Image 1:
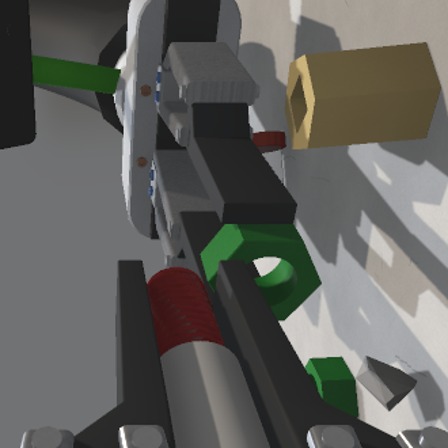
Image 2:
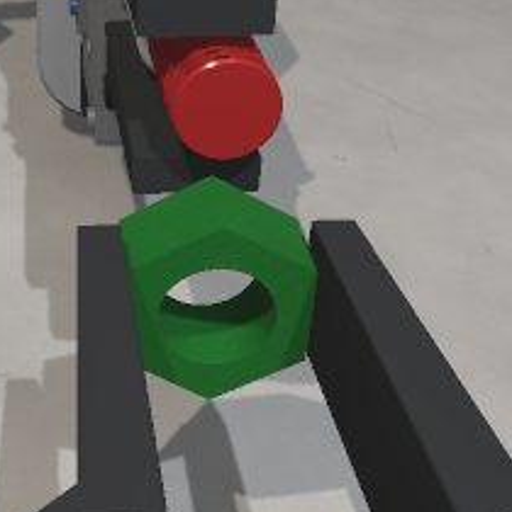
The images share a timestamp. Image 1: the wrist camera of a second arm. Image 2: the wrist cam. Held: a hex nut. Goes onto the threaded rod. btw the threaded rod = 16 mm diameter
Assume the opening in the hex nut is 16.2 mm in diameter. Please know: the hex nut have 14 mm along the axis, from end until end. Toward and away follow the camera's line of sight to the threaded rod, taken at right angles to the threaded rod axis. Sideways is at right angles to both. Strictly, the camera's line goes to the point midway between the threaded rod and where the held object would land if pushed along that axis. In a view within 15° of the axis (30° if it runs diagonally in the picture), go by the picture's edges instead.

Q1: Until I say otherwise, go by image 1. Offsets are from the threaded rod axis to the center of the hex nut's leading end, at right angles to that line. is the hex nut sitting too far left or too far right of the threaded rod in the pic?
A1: too far right
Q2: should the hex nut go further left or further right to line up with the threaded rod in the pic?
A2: further left
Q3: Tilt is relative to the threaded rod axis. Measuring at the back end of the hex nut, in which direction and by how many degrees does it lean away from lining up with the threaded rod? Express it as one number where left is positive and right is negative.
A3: -3°
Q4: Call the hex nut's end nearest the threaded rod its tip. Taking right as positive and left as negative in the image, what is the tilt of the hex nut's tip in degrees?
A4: -3°
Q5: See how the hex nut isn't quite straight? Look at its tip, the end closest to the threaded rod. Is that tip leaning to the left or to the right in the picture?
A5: Left
